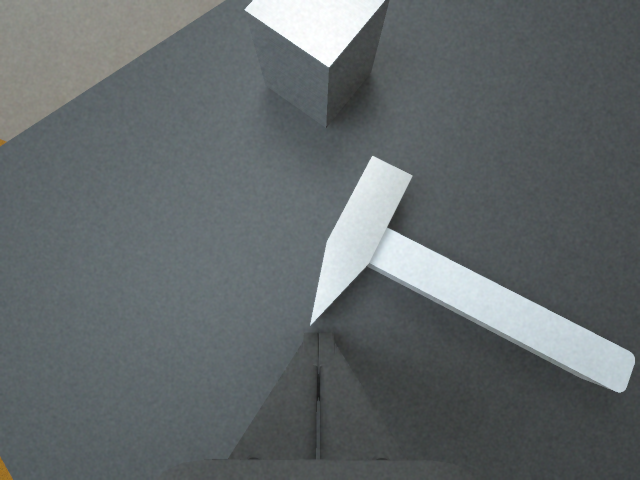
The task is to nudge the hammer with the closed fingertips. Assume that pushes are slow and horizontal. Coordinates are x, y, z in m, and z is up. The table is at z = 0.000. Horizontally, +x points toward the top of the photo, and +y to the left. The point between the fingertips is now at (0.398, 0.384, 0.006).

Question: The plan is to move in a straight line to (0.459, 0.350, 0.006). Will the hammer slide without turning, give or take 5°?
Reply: Yes.
